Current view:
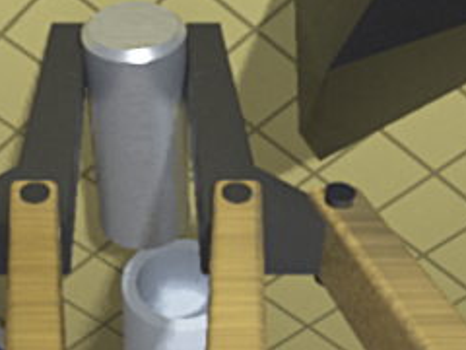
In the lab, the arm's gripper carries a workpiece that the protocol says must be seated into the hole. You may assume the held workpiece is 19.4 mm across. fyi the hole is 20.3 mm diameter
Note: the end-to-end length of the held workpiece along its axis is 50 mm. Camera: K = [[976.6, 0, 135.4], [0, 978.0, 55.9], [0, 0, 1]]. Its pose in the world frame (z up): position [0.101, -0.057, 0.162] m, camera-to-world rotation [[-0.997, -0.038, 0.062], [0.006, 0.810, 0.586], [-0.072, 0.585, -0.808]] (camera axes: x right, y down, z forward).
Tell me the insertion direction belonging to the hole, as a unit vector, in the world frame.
[0.00, 1.00, 0.00]
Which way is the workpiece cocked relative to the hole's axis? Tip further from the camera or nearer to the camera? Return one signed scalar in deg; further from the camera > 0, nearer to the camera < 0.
0
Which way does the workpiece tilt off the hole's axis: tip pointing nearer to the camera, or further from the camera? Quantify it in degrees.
0°
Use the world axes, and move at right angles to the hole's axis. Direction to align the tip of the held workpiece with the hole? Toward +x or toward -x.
-x
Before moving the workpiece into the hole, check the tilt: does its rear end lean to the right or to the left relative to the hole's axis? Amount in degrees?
2° left
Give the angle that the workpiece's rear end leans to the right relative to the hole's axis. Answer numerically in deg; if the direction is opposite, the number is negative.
-2
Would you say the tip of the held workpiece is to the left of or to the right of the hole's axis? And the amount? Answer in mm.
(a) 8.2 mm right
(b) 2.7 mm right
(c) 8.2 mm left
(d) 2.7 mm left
c
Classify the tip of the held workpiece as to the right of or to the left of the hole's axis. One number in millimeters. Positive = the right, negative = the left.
-8.2
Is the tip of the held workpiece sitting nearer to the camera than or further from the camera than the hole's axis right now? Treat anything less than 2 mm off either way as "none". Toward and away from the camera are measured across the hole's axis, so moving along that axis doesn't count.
none
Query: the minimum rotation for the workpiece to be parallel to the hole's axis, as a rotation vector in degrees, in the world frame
[0, 0, -2]
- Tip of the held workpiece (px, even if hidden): (144, 220)
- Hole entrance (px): (181, 282)
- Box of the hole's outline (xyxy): [136, 248, 226, 318]
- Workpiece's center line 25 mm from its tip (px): (139, 130)
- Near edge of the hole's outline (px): (181, 318)
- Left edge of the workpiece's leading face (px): (106, 221)
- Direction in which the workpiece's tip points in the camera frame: [0.05, 0.81, 0.58]
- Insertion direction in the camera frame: [0.01, 0.81, 0.59]
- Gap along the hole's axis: 18.6 mm
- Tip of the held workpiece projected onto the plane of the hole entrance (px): (144, 280)
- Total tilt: 2°
